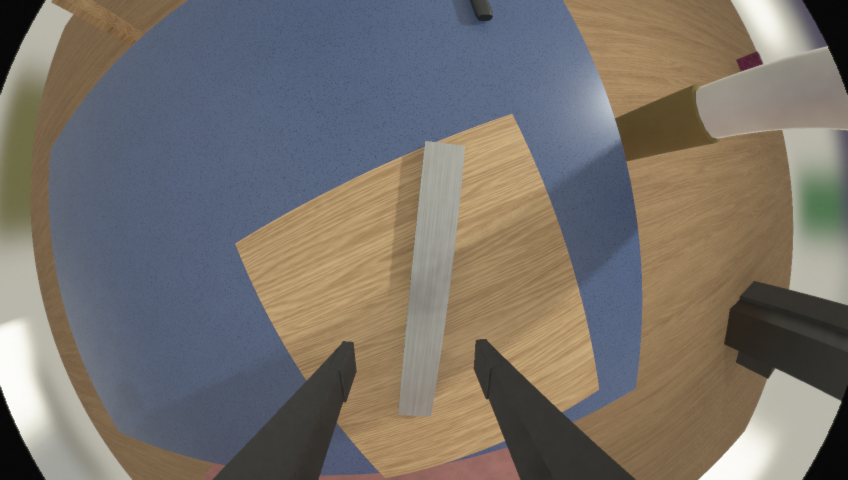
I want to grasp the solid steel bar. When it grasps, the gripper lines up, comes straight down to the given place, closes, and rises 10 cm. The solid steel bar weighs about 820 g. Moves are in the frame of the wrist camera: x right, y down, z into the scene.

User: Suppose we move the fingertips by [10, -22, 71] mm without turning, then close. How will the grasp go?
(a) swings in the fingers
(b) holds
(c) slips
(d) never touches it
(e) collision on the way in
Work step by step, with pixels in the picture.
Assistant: Open fingertips: [387, 297] and [472, 295]
Their height above the table: 17 mm
Way in: clear.
Between the pads: nothing. They close 4 mm short of it.
Answer: d
